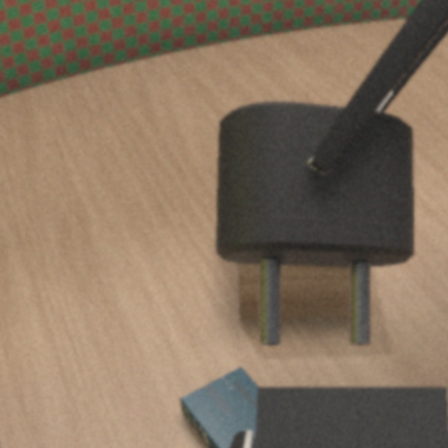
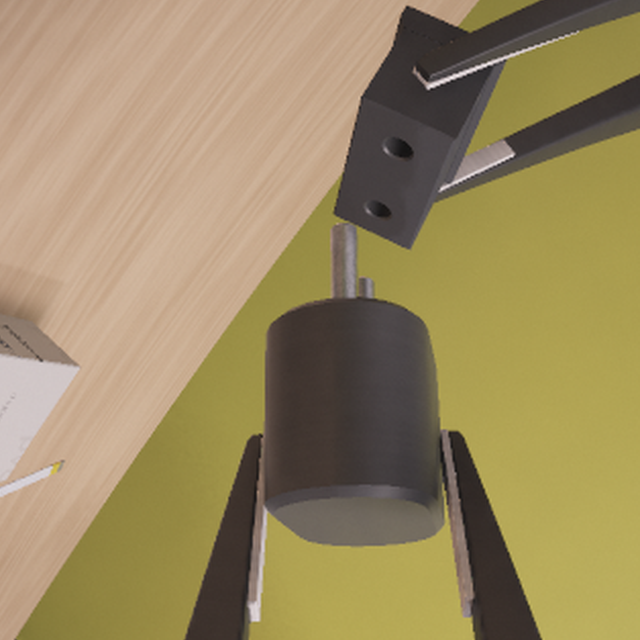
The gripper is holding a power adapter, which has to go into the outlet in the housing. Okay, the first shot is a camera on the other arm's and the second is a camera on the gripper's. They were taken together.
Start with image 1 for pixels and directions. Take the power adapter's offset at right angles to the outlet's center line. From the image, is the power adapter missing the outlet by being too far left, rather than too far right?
Yes
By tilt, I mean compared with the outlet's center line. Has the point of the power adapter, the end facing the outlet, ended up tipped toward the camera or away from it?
Away from it
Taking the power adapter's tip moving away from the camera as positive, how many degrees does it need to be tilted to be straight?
-25°
